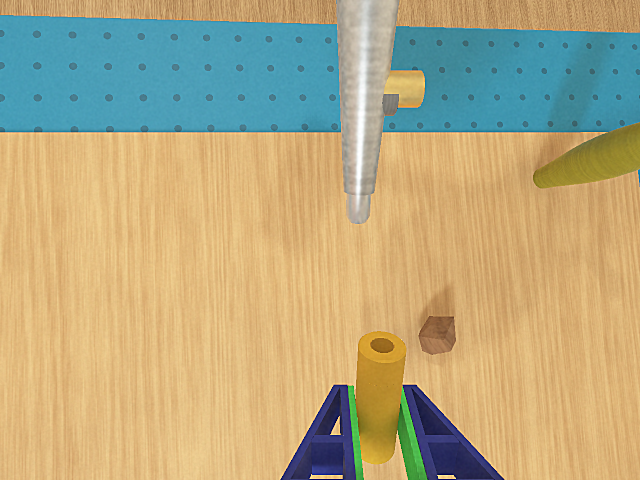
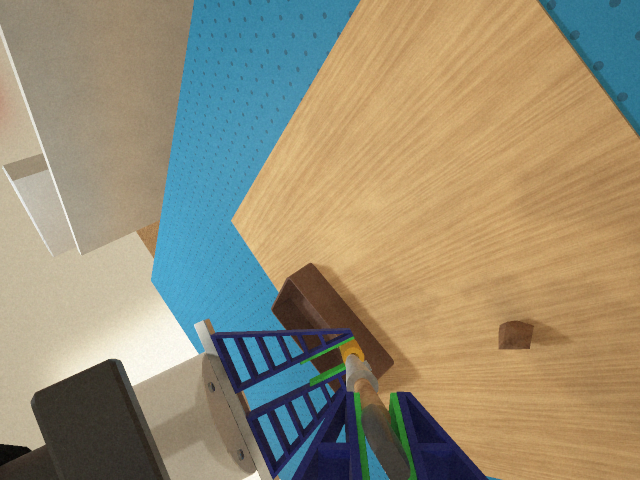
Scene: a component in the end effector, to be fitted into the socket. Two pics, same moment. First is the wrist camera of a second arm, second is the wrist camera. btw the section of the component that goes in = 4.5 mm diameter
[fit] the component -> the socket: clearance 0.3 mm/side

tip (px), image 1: (357, 220)
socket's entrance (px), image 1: (382, 344)
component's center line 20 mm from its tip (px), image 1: (362, 108)
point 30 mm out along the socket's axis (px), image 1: (392, 217)
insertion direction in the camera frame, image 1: [0.00, 0.91, 0.41]
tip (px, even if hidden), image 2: (351, 359)
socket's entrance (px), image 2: (353, 358)
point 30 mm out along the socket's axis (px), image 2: (360, 374)
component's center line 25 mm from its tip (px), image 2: (357, 374)
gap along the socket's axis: 29.7 mm
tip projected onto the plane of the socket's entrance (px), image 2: (346, 346)
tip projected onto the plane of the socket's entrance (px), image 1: (351, 347)
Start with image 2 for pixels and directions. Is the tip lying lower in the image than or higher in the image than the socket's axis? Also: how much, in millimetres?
5.8 mm higher
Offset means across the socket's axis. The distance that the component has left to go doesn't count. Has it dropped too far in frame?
No
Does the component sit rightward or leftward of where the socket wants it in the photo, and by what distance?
Leftward, 3.6 mm
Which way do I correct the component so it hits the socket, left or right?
right
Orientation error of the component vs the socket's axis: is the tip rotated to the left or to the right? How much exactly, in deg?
0°
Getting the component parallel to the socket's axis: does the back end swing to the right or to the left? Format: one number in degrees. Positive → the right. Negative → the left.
0
